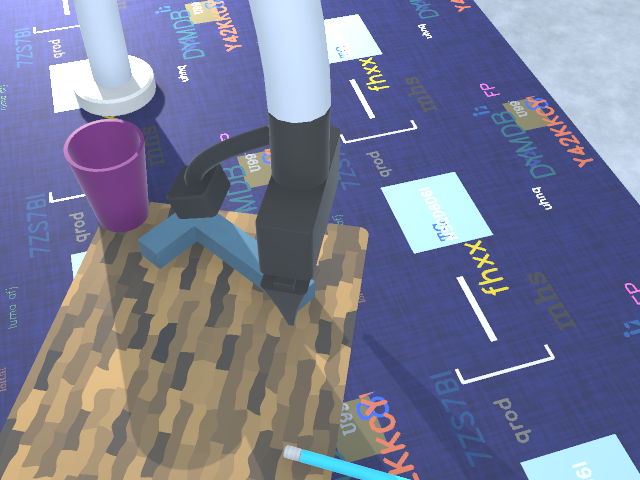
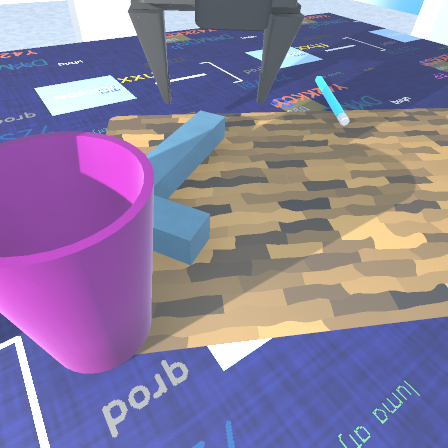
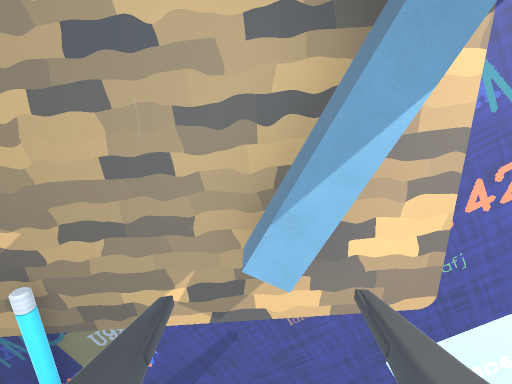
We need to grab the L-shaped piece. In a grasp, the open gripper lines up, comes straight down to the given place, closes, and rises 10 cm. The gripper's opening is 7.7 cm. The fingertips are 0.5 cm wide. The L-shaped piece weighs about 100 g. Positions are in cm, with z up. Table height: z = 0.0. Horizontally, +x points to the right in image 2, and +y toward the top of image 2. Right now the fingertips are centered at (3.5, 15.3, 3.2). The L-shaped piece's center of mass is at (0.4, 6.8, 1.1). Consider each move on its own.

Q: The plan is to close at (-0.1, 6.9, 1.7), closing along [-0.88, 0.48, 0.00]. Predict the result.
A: It's held firmly, and lifts cleanly.

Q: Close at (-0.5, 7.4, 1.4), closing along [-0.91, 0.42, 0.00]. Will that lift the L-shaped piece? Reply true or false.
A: true

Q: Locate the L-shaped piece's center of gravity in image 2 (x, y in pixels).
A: (170, 176)

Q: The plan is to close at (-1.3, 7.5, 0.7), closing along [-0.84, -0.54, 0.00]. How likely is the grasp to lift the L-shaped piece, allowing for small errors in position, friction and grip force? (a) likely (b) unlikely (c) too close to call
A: b

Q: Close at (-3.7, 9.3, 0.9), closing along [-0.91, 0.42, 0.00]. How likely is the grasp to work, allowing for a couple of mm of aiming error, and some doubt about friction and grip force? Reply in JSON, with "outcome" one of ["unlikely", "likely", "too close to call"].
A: {"outcome": "unlikely"}

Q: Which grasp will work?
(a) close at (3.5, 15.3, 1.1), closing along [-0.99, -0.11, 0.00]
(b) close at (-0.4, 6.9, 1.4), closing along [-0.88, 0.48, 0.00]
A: (b)

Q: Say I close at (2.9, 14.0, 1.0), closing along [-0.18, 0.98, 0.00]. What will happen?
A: It slips out as the fingers close.

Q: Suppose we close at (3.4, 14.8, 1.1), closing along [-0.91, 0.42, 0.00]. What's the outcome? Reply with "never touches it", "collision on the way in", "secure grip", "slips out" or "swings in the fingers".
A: secure grip

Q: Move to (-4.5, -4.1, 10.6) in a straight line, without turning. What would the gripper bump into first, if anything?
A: Nothing

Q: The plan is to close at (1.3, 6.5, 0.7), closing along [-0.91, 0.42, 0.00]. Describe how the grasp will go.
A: The body of the gripper hits the cup on the way in.
